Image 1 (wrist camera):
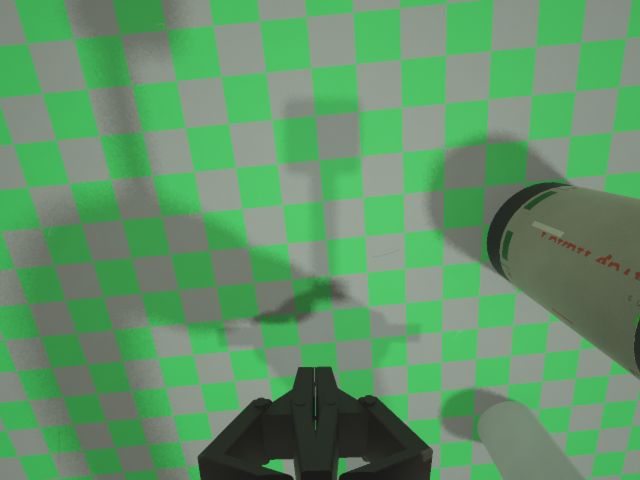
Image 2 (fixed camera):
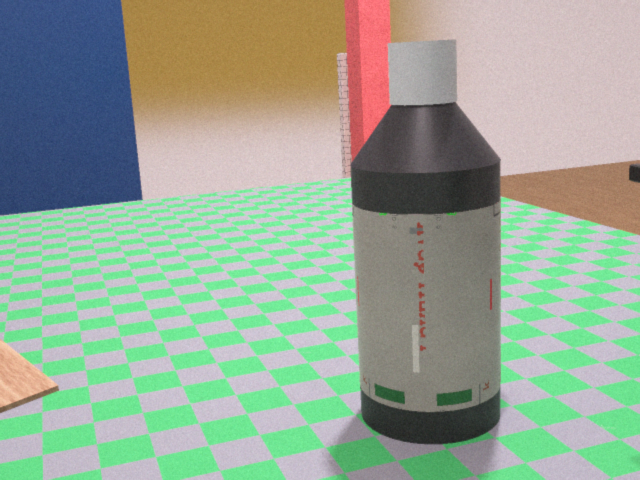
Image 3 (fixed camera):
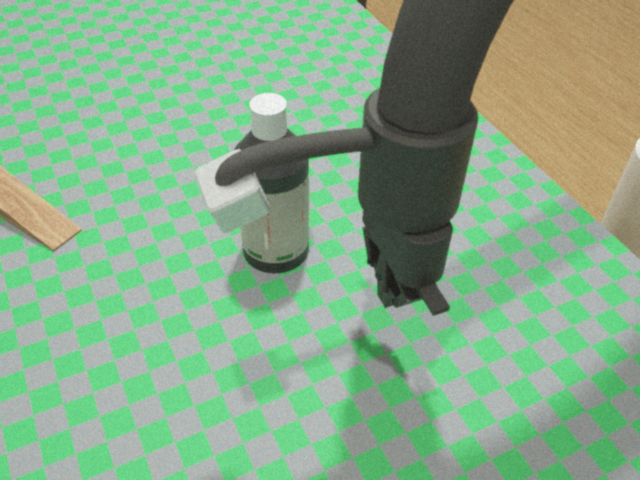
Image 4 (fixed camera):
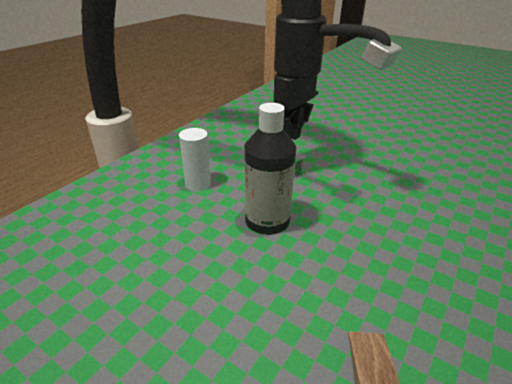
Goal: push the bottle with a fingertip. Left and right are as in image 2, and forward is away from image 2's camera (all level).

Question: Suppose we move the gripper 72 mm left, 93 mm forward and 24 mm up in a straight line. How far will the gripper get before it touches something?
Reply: About 71 mm
